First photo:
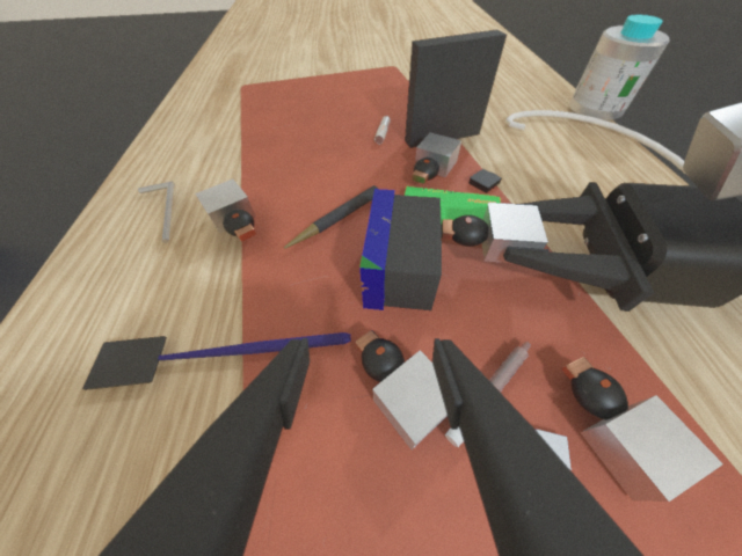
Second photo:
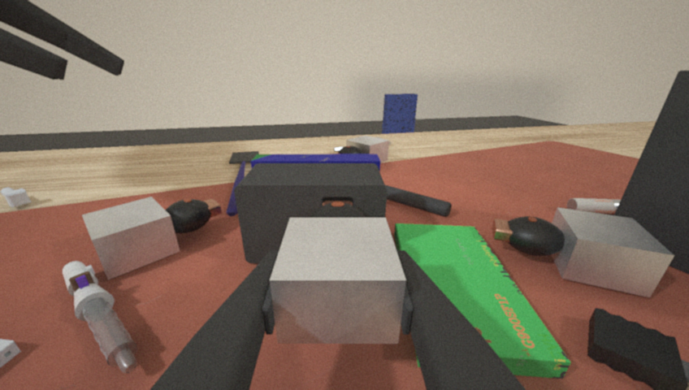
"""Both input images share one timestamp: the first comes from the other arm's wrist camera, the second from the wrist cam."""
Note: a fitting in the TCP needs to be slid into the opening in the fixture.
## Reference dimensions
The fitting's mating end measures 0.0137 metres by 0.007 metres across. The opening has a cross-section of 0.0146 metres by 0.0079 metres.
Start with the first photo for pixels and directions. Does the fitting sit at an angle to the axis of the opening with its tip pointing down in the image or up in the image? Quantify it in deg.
0 degrees
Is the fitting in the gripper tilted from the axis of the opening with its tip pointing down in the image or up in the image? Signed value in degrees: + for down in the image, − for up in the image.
0
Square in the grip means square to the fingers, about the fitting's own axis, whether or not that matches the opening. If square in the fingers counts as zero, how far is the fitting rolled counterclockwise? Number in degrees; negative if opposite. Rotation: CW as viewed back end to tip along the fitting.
0
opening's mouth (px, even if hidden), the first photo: (438, 228)
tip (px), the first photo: (441, 228)
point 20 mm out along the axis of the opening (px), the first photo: (468, 230)
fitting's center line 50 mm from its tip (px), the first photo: (517, 234)
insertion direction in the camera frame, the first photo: [-0.99, -0.09, 0.09]
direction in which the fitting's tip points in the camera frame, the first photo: [-0.99, -0.09, 0.09]
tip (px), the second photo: (337, 207)
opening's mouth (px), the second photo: (337, 205)
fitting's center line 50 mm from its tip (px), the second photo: (337, 283)
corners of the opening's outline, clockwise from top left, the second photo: (322, 197), (353, 197), (353, 213), (322, 213)
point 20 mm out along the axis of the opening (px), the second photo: (337, 227)
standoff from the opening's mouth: 2.3 mm
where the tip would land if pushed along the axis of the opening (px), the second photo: (337, 205)
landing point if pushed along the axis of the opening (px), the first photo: (438, 228)
